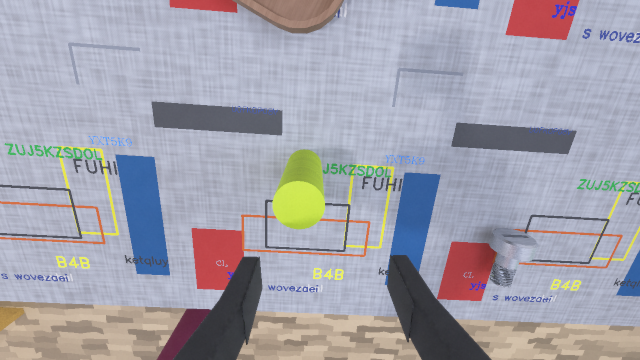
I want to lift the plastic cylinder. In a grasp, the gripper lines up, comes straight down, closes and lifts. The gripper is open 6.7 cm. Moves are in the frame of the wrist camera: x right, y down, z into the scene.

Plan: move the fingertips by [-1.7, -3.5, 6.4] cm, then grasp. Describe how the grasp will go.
It's held firmly, and lifts cleanly.

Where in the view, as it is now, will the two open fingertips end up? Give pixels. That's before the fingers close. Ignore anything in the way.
[258, 197] and [345, 197]

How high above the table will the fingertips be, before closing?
5.9 cm
